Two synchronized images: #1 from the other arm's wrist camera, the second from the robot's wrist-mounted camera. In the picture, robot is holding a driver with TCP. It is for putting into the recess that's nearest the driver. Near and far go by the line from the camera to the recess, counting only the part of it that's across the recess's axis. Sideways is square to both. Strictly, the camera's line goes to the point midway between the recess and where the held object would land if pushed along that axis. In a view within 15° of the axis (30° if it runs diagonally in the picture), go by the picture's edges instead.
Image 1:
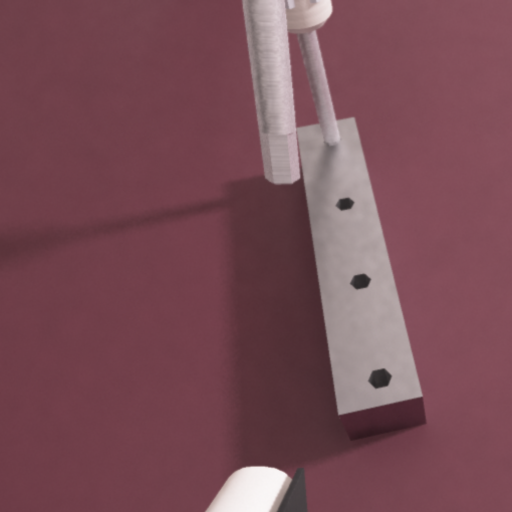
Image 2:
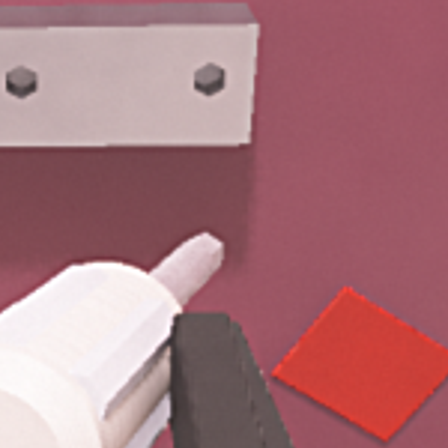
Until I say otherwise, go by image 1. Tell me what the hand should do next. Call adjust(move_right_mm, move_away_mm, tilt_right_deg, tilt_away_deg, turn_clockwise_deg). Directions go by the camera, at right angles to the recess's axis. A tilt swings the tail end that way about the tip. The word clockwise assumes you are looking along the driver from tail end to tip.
adjust(8.1, -9.6, -13, -18, 0)
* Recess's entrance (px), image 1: (380, 378)
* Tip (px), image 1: (283, 179)
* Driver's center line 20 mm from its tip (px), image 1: (271, 73)
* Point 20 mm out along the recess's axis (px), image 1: (370, 344)
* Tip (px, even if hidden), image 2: (205, 252)
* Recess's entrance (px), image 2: (209, 79)
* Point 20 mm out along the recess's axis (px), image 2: (220, 107)
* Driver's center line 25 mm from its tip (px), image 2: (171, 284)
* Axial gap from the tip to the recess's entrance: 74.3 mm
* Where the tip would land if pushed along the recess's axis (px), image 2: (169, 119)
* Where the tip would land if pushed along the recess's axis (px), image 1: (348, 362)
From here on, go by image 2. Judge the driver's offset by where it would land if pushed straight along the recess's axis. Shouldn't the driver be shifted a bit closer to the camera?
Yes
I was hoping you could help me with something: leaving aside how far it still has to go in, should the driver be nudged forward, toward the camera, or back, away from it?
forward
